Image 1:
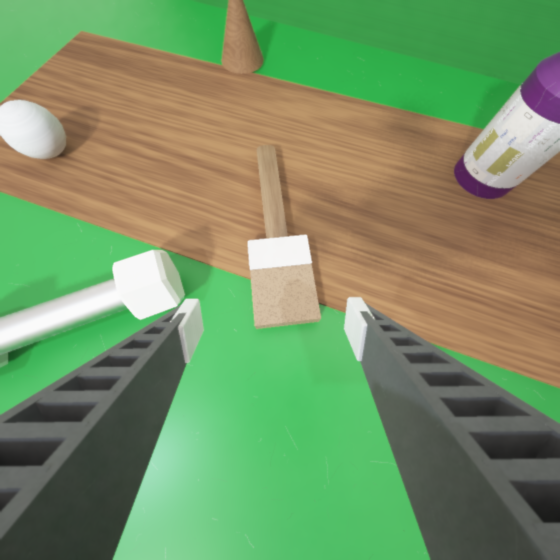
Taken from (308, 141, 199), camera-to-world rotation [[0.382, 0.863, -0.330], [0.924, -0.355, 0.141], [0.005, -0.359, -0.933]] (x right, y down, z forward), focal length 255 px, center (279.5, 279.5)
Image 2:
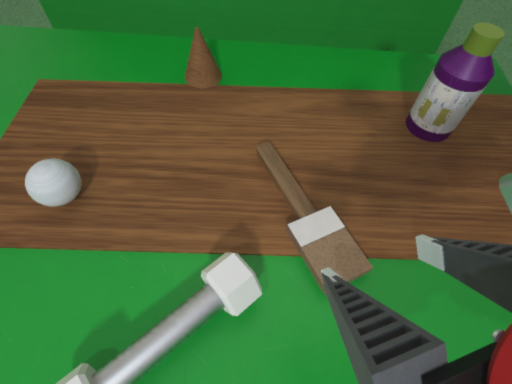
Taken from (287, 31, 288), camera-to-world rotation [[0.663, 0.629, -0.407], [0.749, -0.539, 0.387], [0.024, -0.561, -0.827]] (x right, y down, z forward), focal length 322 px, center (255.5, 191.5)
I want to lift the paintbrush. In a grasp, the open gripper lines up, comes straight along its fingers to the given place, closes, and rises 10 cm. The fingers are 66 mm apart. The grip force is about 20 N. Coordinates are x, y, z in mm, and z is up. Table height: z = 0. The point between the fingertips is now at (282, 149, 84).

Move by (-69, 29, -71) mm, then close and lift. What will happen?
It's held firmly, and lifts cleanly.

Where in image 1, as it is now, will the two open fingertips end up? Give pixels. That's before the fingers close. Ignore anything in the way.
(237, 245) and (317, 245)

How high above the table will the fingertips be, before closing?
13 mm

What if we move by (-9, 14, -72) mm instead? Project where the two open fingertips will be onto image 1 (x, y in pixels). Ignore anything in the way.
(243, 319) and (332, 318)

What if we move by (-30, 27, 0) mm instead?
(236, 242) and (364, 241)
